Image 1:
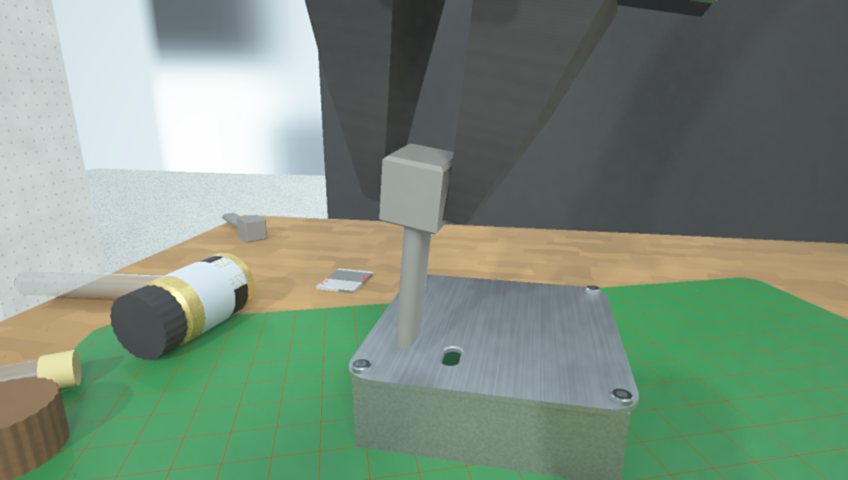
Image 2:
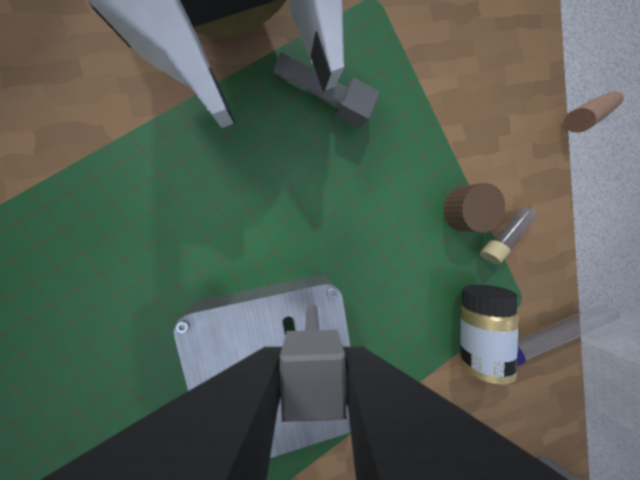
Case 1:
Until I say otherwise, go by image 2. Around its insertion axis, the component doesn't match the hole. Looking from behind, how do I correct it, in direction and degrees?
Counter-clockwise by 9°

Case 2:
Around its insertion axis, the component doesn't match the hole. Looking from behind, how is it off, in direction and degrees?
Clockwise by 9°

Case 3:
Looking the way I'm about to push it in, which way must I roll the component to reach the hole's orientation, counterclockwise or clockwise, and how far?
Counterclockwise, 9°.

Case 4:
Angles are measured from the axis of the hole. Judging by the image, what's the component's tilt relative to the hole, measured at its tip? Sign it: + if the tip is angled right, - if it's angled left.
7°

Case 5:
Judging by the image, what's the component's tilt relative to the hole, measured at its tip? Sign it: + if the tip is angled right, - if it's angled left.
7°

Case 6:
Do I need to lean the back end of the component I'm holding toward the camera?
No.

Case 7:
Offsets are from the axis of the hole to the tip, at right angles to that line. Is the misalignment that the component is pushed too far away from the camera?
No

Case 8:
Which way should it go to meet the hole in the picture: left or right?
Left

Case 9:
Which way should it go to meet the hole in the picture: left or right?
Left

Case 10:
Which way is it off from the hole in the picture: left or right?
Right
